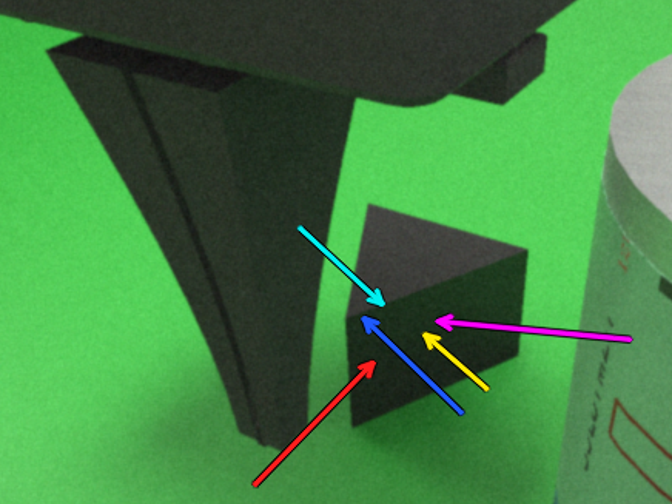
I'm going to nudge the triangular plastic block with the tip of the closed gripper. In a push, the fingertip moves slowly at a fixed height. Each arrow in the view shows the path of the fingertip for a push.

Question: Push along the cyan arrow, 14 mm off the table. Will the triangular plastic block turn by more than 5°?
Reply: Yes
